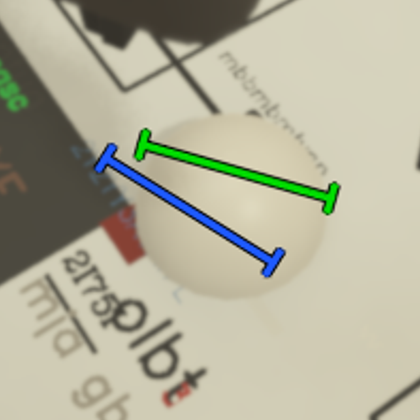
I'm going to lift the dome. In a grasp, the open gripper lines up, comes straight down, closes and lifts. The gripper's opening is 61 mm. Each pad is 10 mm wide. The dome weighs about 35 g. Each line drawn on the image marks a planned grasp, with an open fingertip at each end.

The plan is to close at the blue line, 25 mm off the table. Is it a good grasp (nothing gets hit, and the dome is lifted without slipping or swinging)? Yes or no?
No
